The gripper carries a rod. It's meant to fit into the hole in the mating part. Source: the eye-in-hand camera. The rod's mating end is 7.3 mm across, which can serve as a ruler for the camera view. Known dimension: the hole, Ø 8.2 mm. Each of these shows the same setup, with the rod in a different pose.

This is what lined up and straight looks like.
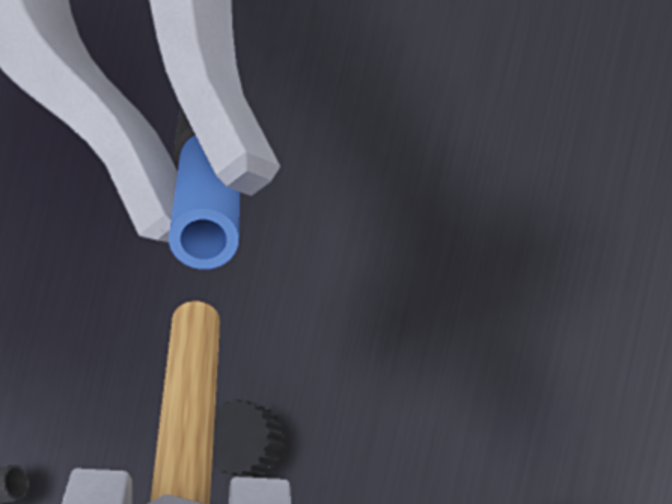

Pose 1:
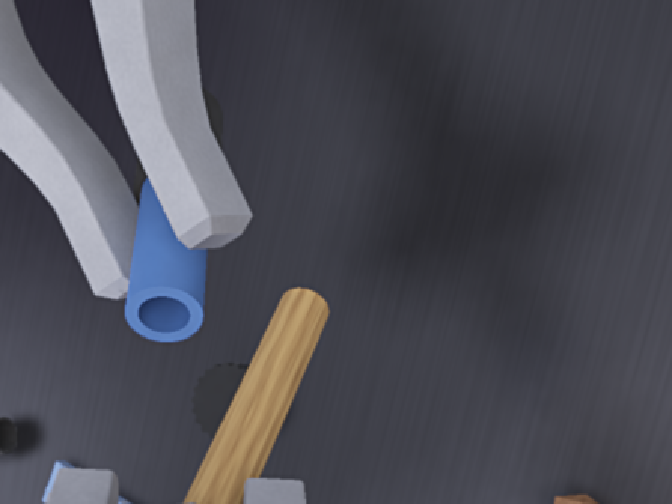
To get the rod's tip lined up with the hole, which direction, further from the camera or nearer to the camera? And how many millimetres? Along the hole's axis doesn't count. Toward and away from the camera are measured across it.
4.9 mm further

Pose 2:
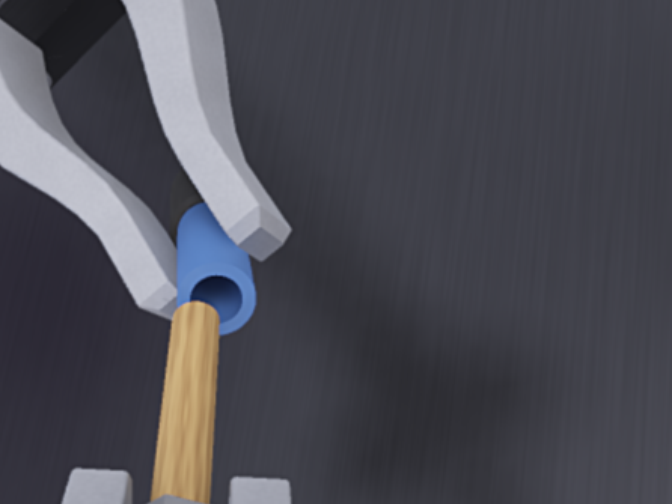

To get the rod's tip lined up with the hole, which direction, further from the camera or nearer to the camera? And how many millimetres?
2.9 mm nearer

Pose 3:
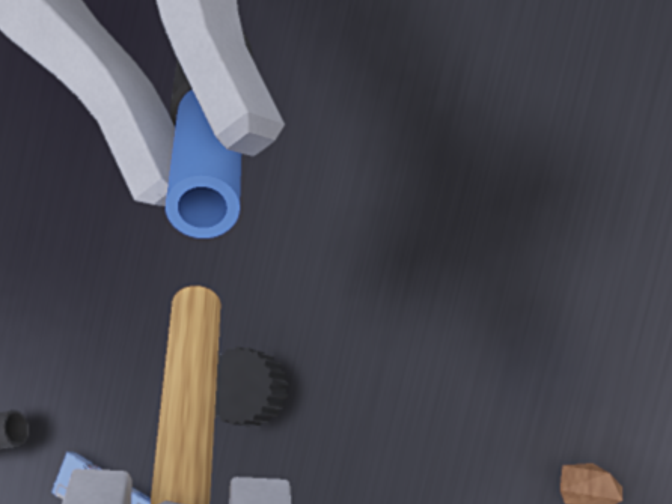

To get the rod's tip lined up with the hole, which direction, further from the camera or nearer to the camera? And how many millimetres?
3.5 mm nearer

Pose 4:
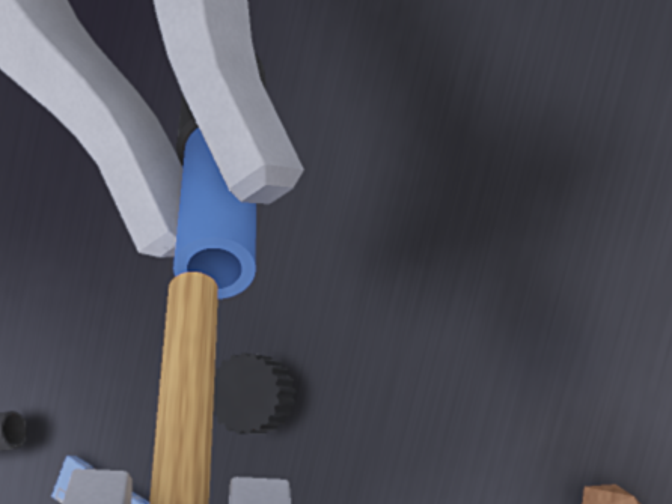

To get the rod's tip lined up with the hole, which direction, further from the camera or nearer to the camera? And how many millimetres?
2.2 mm nearer

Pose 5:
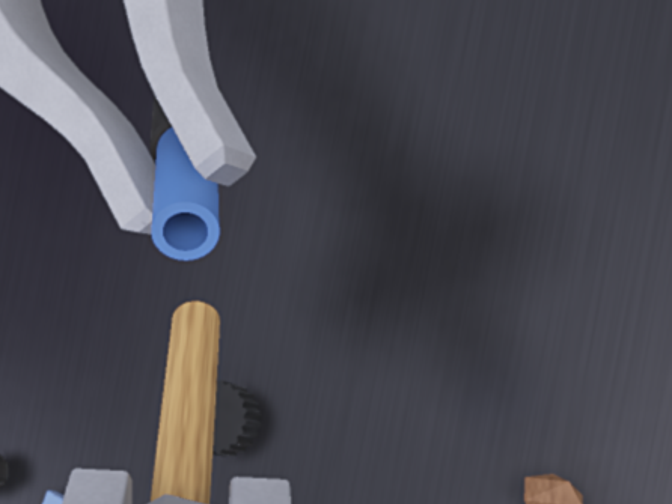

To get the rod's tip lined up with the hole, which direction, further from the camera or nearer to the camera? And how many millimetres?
2.1 mm further

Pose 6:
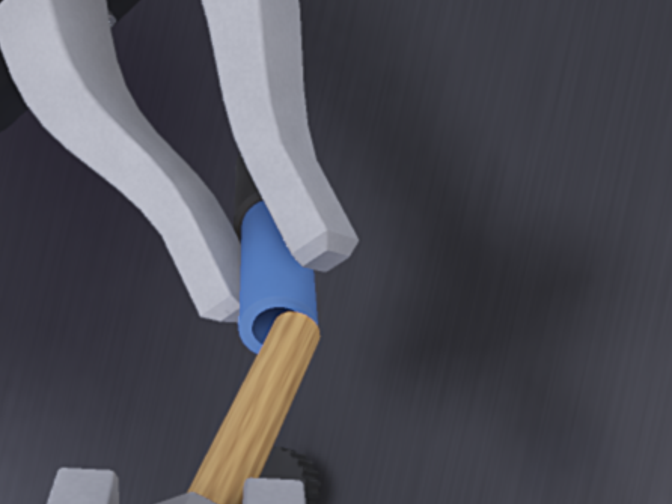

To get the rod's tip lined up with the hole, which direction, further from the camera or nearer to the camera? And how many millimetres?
0.4 mm further
